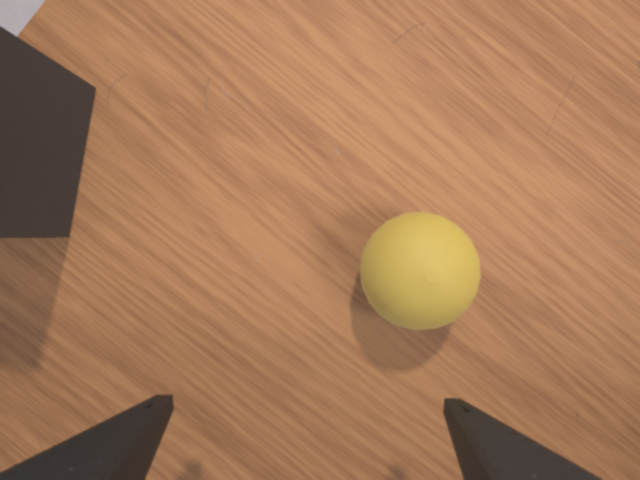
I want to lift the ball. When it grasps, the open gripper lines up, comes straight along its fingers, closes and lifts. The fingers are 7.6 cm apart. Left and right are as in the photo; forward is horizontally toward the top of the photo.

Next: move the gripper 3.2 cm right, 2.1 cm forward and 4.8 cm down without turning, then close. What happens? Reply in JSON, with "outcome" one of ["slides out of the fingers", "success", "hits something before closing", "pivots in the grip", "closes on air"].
{"outcome": "slides out of the fingers"}

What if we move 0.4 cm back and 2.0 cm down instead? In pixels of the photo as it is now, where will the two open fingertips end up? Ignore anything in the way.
(194, 392) and (427, 395)

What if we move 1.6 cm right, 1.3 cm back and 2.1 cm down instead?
(243, 418) and (475, 421)

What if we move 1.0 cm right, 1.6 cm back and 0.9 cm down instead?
(216, 443) and (468, 447)

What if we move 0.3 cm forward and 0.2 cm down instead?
(176, 388) and (441, 391)

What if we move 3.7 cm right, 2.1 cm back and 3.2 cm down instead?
(309, 428) and (525, 431)

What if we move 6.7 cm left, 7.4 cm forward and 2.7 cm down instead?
(5, 158) and (225, 159)
